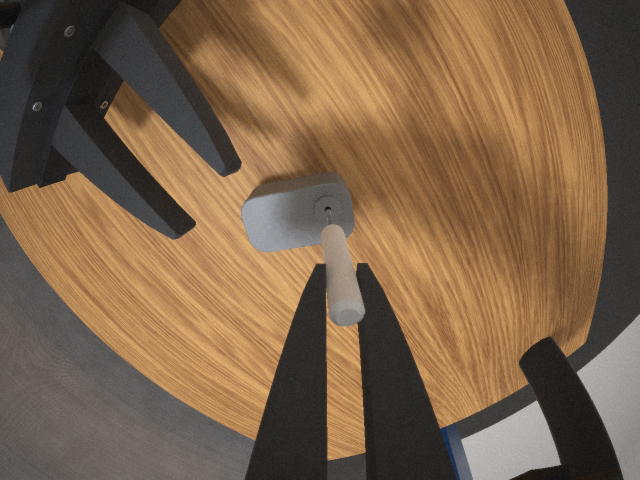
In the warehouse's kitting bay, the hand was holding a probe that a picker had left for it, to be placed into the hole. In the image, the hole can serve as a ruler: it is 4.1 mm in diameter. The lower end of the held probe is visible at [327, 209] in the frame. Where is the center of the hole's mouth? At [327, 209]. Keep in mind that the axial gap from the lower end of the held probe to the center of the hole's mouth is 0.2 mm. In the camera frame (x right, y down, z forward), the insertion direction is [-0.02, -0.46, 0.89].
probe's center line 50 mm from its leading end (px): [334, 247]
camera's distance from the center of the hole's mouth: 16.5 cm
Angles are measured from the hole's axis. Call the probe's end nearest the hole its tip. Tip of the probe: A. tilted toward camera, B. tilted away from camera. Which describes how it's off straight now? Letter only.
B
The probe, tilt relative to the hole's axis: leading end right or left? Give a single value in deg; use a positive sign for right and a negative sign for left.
-2
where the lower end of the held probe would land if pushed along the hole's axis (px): [327, 209]
